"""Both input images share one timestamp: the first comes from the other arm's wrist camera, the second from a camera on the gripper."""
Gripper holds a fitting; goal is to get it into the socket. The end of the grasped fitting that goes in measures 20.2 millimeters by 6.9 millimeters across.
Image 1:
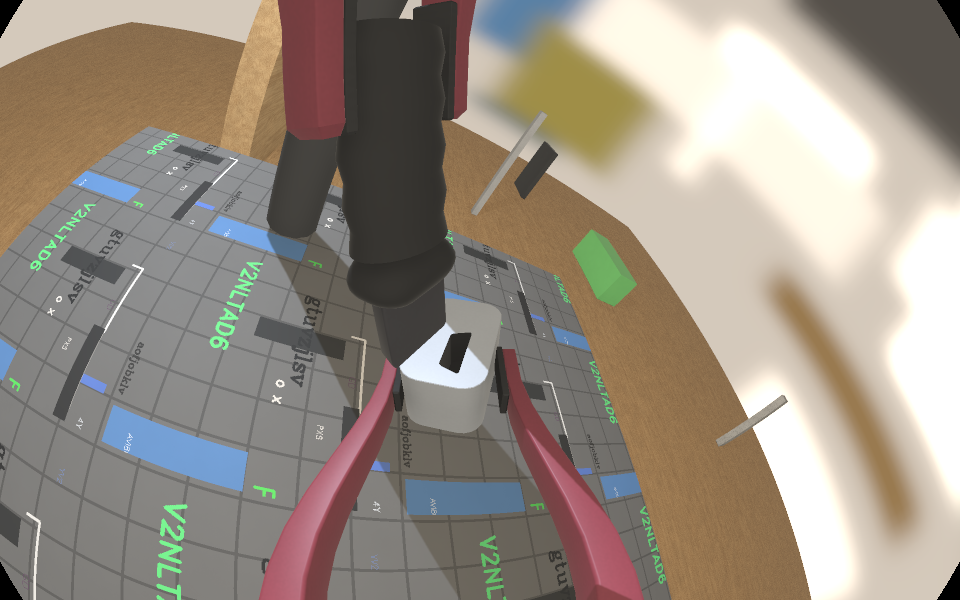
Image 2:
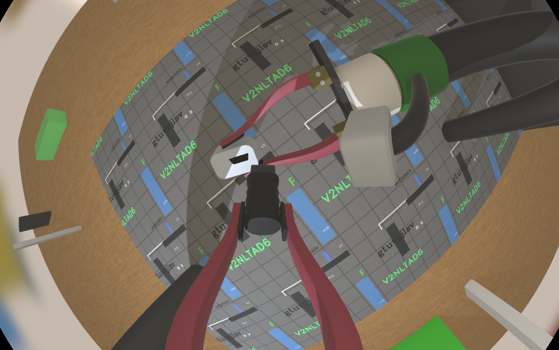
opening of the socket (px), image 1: (455, 350)
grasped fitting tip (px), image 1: (412, 340)
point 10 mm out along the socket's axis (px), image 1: (455, 326)
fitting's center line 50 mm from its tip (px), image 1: (391, 121)
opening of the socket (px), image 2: (239, 159)
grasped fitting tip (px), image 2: (263, 168)
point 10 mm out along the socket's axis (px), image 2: (238, 163)
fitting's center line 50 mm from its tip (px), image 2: (262, 207)
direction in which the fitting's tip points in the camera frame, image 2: [-0.06, -0.53, 0.84]
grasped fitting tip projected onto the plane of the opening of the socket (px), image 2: (263, 157)
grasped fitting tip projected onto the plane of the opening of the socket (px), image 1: (419, 398)
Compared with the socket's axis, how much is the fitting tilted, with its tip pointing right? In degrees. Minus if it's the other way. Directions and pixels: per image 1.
+1.8
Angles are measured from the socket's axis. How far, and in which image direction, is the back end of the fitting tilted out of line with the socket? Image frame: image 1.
1.8° to the left
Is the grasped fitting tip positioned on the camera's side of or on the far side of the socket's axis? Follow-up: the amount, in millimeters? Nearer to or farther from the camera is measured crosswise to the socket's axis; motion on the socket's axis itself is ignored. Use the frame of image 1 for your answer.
camera's side, 19.9 mm
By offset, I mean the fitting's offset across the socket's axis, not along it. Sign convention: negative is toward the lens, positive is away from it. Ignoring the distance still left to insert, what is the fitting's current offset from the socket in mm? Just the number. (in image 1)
-19.9
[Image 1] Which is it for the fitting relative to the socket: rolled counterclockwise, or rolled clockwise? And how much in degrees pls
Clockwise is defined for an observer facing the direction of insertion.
clockwise, 19.4°
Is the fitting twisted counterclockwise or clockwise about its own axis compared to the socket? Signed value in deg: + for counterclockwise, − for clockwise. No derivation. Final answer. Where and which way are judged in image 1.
-19.4
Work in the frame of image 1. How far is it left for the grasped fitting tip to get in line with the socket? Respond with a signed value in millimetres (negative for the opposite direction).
-12.0
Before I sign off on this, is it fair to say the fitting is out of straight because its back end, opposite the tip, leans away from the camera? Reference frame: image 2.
Yes
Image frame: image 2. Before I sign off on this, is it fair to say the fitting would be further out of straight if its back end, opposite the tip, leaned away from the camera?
Yes
